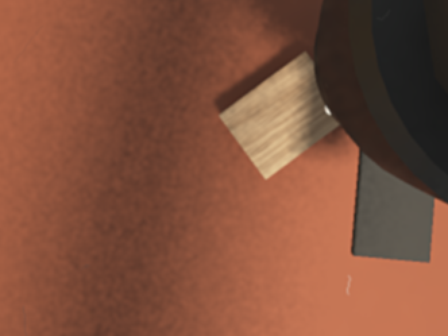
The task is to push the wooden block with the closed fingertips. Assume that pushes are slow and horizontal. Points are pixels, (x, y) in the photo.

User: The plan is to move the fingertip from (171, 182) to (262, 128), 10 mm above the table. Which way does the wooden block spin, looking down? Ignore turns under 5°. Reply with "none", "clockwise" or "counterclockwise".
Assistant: none
